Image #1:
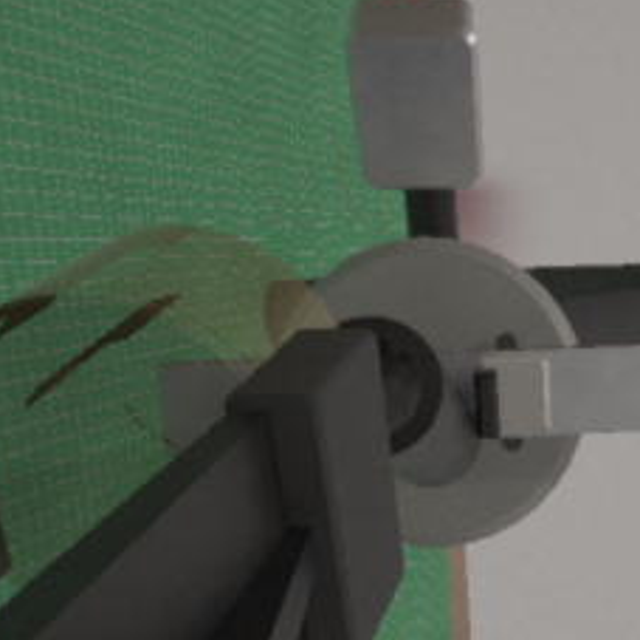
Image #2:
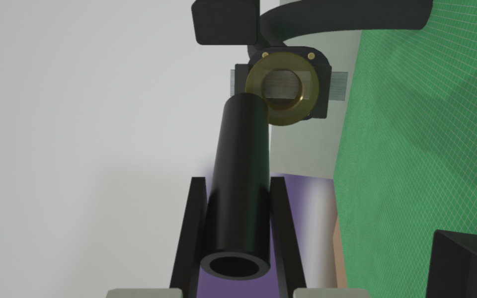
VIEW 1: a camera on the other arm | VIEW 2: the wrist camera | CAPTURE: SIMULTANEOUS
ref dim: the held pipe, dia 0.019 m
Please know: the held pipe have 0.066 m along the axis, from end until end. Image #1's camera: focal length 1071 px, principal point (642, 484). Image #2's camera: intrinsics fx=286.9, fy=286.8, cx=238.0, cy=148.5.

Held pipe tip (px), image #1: (370, 387)
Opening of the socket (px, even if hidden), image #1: (203, 374)
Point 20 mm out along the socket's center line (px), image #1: (254, 320)
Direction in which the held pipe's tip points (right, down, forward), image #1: [0.07, -0.06, -1.00]
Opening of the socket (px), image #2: (281, 90)
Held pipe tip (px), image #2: (246, 111)
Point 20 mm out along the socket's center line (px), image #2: (282, 93)
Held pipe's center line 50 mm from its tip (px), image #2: (238, 214)
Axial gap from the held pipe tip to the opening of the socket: 16.3 mm
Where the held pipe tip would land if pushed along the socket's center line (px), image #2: (249, 106)
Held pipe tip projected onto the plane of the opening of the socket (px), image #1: (342, 437)

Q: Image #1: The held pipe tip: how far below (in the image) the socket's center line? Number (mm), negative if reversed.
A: 8.1

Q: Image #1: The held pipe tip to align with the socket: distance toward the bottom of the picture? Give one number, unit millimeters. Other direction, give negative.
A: -8.1

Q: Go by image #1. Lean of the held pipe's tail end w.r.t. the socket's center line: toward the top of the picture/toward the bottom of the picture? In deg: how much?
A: Down, 30 deg

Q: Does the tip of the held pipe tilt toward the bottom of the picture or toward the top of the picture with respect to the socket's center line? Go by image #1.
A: Up

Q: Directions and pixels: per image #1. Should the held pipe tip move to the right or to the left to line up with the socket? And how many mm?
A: Left, 14.8 mm

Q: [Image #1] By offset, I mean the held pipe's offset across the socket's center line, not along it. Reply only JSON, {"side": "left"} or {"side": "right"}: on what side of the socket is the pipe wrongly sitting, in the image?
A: {"side": "right"}
